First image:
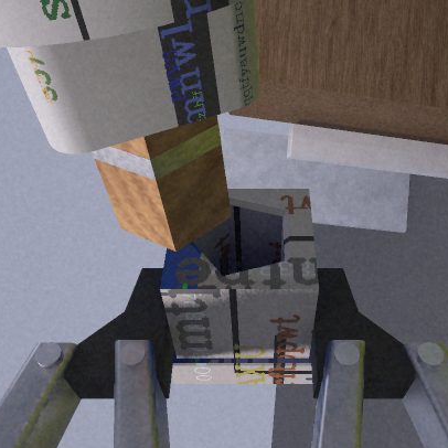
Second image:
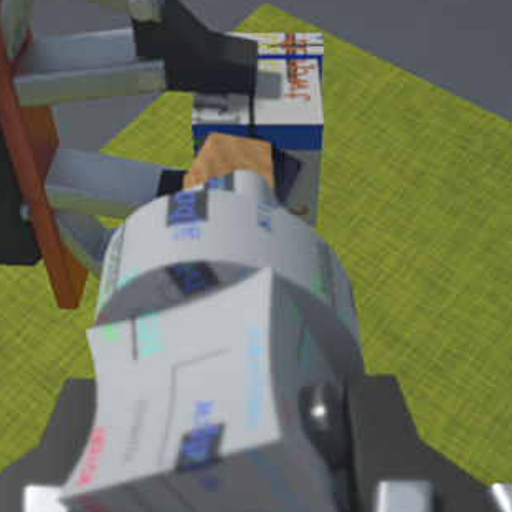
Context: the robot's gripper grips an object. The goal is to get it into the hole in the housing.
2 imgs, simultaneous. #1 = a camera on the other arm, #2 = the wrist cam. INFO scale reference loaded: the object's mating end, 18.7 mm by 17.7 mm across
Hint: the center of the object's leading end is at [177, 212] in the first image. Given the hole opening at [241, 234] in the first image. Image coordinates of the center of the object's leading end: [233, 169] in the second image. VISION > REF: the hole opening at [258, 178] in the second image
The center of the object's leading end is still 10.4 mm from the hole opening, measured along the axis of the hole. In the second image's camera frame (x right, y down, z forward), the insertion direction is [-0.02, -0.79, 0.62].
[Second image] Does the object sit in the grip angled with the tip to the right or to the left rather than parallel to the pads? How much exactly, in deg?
1 deg left
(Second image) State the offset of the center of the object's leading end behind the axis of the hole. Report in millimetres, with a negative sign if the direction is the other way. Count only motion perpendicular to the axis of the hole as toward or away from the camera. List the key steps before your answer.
The second image: tip at [233, 169], hole at [258, 178]
The first image: tip at [177, 212], hole at [241, 234]
Let g be the gap along the axis, d the offset away from the second image's camera, and s the offset to the right in the second image
s ≈ -5.2 mm
In the second image it looks -1.8 mm out along the axis: 0.63 g + 0.78 d + 0.02 s = -1.8
In the first image it looks -10.9 mm across the axis (right is positive): 1.0 d + 0.07 s = -10.9
Solving: g = 10.4 mm, d = -10.5 mm
So: -10.5
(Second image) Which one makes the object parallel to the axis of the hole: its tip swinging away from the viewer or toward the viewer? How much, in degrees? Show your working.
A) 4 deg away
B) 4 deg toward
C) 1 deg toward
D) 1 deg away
If it were straight, the object would be seen about 39° from end-on
It's seen about 35° from end-on
Its tail end leans 39 - 35 = 4° toward the viewer, so its tip points away from the viewer
So: B
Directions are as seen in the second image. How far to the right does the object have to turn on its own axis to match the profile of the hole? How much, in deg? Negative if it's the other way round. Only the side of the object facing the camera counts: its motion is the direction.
24
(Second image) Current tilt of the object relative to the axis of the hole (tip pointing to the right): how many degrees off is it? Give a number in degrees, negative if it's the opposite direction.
-1
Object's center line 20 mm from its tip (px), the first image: [150, 109]
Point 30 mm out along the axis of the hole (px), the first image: [235, 93]
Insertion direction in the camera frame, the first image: [0.00, 0.66, 0.76]
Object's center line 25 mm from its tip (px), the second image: [233, 252]
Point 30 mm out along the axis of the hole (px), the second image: [259, 278]
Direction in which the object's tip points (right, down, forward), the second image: [-0.03, -0.74, 0.67]
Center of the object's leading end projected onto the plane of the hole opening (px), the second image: [233, 137]
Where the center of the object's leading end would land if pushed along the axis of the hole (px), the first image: [183, 253]
